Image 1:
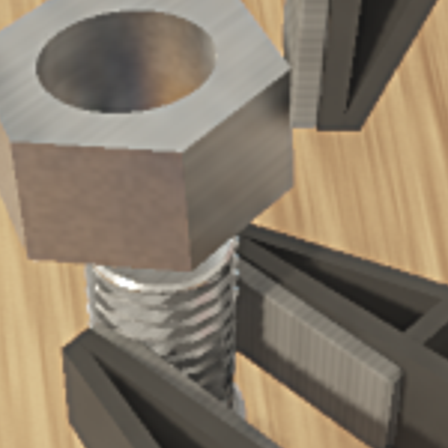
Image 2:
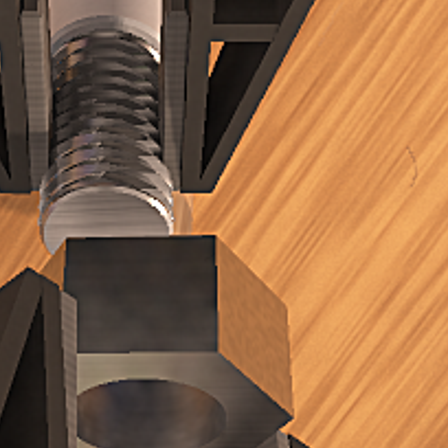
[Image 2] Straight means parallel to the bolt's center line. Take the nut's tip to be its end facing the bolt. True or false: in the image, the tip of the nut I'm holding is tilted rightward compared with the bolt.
True
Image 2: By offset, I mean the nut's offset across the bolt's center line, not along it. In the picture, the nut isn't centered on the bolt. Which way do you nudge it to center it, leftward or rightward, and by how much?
Leftward, 4.5 mm
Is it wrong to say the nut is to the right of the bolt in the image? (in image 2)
No
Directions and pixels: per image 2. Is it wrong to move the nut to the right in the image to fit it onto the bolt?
Yes
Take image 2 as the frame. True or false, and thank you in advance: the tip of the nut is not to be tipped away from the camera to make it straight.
False
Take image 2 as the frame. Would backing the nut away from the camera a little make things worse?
No
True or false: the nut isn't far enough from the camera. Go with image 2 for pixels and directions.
True
